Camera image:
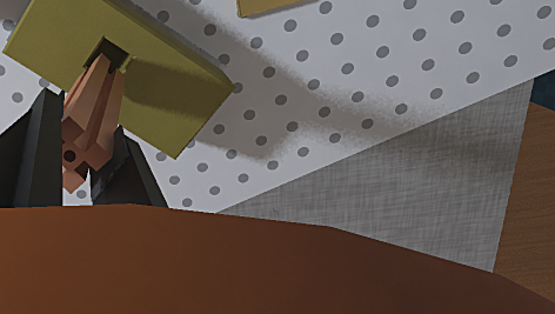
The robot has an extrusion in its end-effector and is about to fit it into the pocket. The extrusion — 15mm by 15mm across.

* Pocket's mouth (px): [109, 61]
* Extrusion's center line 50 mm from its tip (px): [90, 105]
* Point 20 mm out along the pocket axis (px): [109, 74]
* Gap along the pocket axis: 7.7 mm
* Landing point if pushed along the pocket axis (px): [102, 71]
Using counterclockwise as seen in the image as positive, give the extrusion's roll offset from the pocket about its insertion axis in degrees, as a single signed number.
-11
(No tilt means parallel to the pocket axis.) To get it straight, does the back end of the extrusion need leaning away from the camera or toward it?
Away from the camera
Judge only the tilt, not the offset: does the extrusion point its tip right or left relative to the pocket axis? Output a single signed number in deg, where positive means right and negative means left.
4
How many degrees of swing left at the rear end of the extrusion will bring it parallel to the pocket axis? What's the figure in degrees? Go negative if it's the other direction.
-4
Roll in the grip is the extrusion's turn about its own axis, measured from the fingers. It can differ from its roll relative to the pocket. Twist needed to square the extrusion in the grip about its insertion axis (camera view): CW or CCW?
CCW
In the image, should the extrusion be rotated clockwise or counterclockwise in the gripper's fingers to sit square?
counterclockwise
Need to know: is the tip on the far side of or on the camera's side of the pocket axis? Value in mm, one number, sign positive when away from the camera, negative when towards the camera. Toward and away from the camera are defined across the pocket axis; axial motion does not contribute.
4.7
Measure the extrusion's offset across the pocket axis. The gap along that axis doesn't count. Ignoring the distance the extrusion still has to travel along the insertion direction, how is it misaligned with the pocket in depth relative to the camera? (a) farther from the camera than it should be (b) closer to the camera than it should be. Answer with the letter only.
a
